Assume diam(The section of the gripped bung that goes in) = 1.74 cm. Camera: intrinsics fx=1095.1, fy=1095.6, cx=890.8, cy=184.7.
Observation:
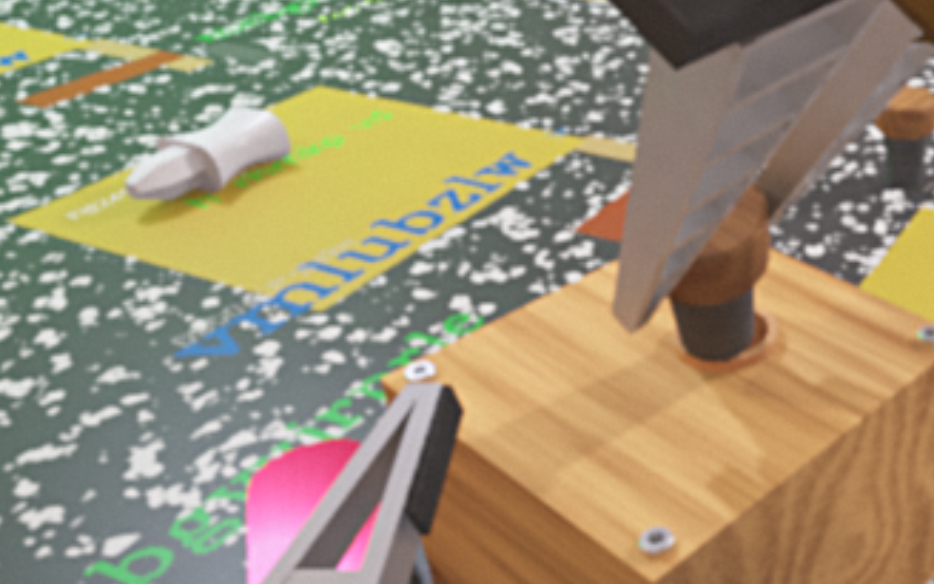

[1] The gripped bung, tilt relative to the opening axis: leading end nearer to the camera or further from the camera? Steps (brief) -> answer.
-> If it were straight, the gripped bung would be seen about 55° from end-on
It's seen about 38° from end-on
Its rear end leans 55 - 38 = 17° nearer to the camera, so its leading end points further from the camera
Answer: further

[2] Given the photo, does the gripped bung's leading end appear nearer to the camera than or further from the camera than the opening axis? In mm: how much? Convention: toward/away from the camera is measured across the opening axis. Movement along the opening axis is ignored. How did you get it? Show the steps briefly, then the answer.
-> Leading end at (717, 332), opening at (725, 330)
Gap along the axis ≈ 2.4 mm
Pushed straight in, it lands at (717, 341)
Its miss has a component of 10.8 px nearer to the camera
Scale that way ≈ 2.77 px/mm
Offset = 10.8 / 2.77 = 3.9 mm
Answer: nearer, 3.9 mm

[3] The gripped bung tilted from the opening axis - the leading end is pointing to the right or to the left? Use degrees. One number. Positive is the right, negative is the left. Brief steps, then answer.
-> Leading end at (717, 332)
20 mm back along its center line: (708, 267)
If it were straight, that would be at (710, 247)
The difference has a component of 3.6 px to the left
At about 5.22 px/mm, that's 3.6 / 5.22 = 0.7 mm
Its rear end leans asin(0.7 / 20) = 2° that way, so its leading end points to the right
Answer: 2

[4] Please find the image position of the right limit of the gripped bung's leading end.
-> (754, 327)

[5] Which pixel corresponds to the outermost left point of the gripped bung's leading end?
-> (679, 336)

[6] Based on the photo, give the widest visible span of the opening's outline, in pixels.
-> 88 px

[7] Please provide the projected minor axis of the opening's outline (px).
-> 49 px

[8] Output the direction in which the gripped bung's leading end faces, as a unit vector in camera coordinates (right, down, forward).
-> [-0.03, 0.71, 0.70]

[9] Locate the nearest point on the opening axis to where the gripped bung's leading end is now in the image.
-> (724, 320)
